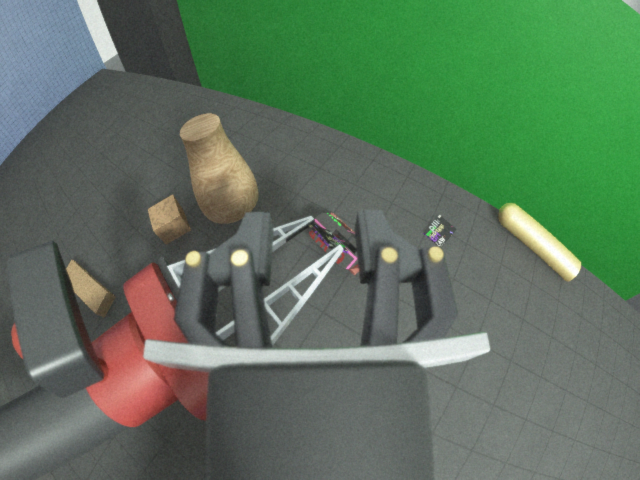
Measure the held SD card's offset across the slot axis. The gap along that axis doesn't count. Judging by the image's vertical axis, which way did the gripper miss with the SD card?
Down
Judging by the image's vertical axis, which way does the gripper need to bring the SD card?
Up
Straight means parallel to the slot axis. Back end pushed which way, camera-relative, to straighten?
Toward the camera.
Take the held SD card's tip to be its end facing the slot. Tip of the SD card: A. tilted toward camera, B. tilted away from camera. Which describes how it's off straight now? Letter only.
A
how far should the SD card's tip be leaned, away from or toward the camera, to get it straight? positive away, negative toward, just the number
+4°
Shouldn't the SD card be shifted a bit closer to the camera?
No
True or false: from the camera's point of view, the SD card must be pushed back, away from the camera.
True
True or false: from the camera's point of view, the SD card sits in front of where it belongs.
True
